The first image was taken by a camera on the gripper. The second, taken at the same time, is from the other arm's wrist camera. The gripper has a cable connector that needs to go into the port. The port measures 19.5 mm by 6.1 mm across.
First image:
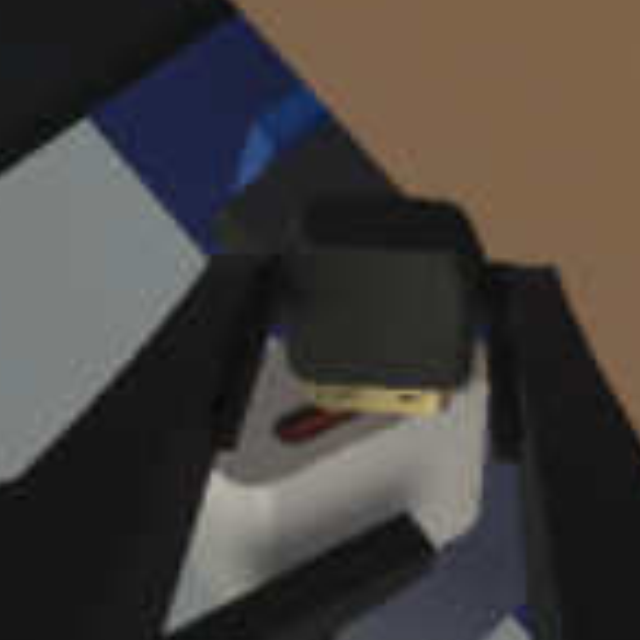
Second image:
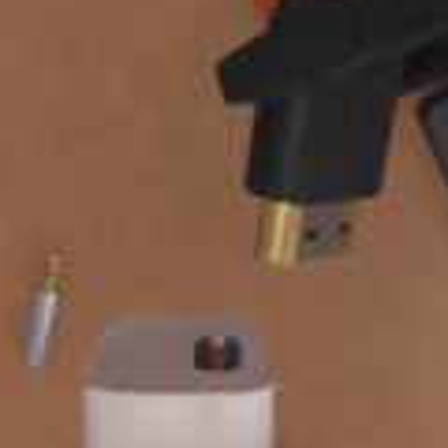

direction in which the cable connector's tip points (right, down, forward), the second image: [-0.14, 0.95, 0.29]
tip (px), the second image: (303, 254)
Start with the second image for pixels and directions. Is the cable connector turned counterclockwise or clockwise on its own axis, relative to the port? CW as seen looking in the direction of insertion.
clockwise
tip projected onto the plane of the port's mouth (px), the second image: (302, 352)
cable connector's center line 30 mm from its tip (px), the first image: (384, 246)
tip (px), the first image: (378, 394)
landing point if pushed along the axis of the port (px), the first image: (378, 459)
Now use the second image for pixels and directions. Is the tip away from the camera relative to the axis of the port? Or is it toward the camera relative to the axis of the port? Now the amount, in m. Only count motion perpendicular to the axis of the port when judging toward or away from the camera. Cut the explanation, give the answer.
0.000 m
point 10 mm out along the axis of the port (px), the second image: (217, 277)
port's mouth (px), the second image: (217, 352)
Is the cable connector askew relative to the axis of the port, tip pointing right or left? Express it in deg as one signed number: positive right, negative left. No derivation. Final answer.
-8
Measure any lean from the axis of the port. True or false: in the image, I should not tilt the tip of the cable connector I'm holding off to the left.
True
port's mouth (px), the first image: (335, 408)
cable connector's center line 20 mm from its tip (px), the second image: (329, 98)
